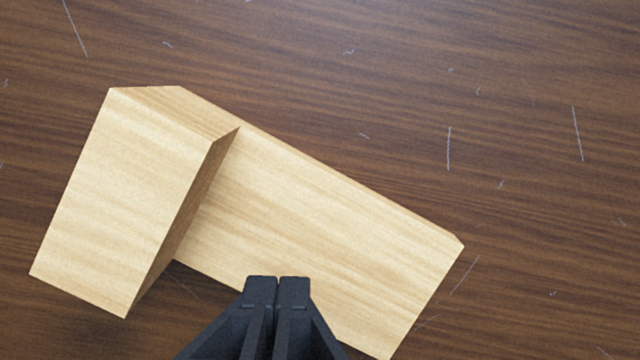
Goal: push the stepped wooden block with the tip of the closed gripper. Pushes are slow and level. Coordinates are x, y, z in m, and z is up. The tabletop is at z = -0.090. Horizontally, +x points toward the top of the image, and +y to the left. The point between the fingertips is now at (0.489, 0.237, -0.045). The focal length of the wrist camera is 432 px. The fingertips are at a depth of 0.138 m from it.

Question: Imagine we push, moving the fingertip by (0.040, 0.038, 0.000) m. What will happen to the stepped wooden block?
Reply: It slides along with almost no turn.
